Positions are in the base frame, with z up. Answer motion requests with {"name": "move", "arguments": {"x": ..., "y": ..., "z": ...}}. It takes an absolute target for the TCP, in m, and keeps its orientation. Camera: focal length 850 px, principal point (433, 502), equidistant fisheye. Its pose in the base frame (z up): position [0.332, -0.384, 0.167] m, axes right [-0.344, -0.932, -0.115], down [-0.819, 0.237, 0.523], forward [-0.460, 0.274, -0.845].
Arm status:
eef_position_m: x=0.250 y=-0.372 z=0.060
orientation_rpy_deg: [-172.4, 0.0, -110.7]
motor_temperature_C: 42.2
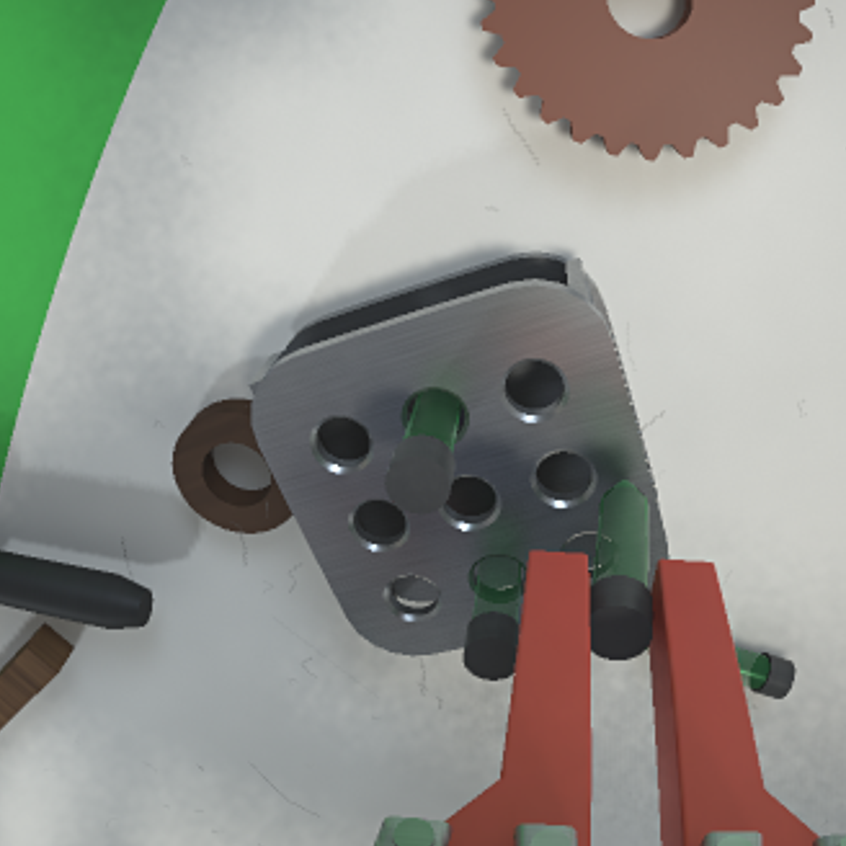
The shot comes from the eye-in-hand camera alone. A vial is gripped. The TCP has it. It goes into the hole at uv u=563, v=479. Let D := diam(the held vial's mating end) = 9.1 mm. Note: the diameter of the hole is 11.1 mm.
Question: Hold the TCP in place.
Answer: {"name": "move", "arguments": {"x": 0.250, "y": -0.372, "z": 0.060}}
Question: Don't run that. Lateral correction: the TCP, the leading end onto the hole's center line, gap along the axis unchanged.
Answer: {"name": "move", "arguments": {"x": 0.254, "y": -0.361, "z": 0.060}}
